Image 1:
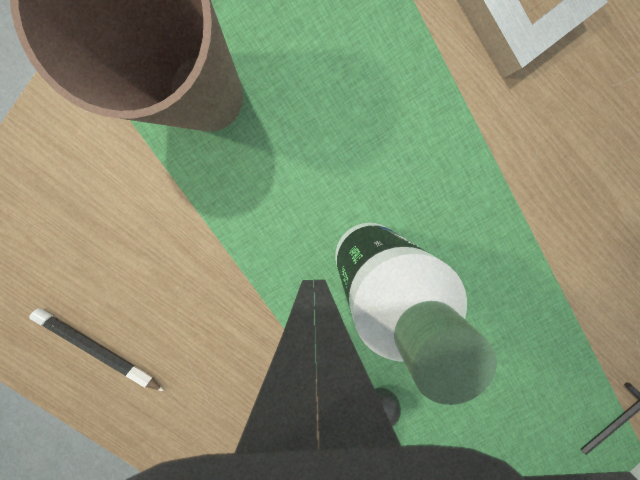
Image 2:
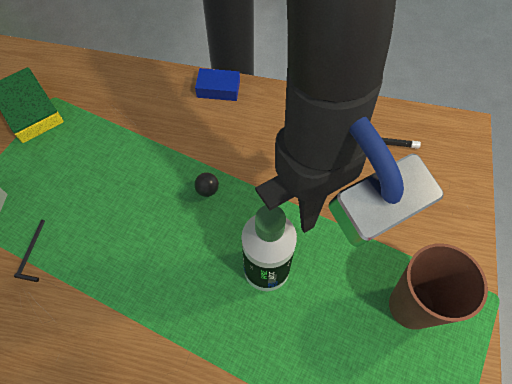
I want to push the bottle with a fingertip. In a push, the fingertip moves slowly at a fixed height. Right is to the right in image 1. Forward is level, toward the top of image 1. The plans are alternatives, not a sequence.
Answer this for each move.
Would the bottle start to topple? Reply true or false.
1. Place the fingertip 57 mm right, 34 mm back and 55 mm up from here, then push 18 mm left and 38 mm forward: true
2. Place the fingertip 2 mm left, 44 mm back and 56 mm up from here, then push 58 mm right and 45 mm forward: true
